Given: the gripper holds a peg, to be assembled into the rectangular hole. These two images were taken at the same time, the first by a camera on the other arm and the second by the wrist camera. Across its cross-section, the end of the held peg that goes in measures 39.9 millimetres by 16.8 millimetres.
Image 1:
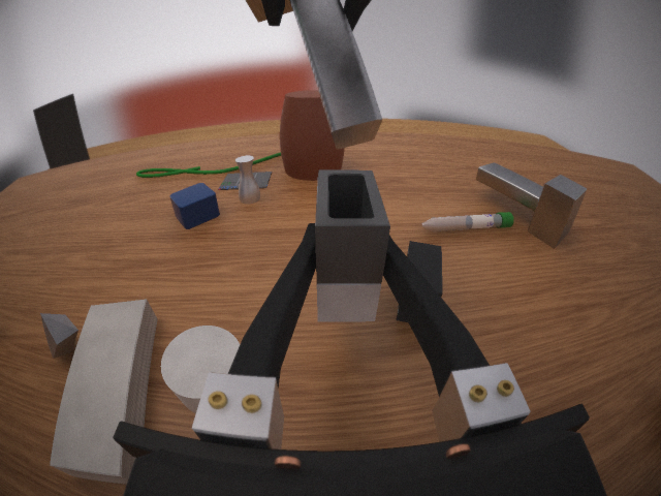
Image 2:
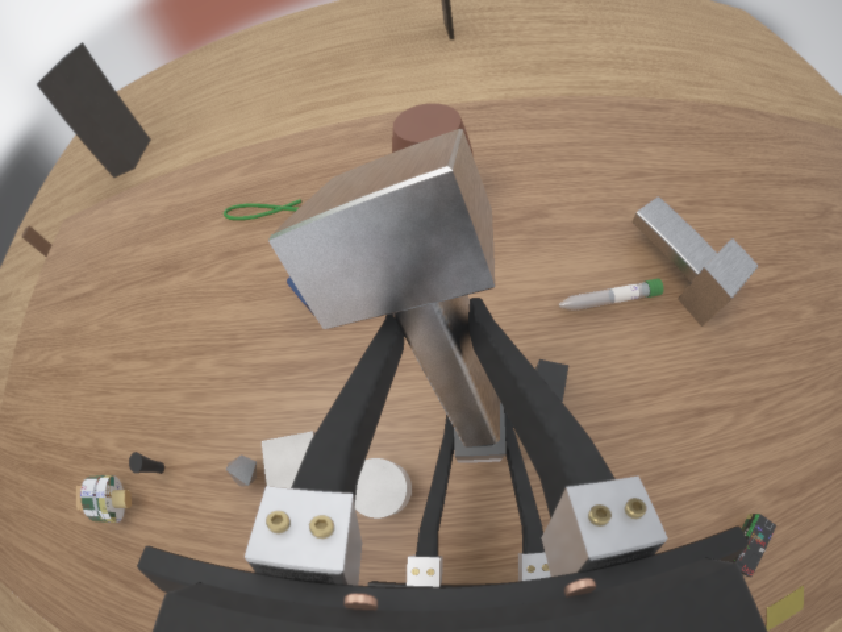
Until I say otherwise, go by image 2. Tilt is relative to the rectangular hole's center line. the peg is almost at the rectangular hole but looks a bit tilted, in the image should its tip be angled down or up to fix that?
its tip should be angled up.

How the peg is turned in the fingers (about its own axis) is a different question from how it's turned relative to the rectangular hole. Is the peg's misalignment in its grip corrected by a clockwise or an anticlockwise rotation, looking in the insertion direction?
Anticlockwise

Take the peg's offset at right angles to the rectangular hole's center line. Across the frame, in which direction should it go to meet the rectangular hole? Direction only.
left

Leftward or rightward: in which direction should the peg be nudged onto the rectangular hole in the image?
Leftward

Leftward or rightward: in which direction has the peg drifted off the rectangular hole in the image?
Rightward

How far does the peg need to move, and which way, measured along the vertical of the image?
6.1 mm toward the top

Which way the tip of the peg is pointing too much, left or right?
It points too much to the right.
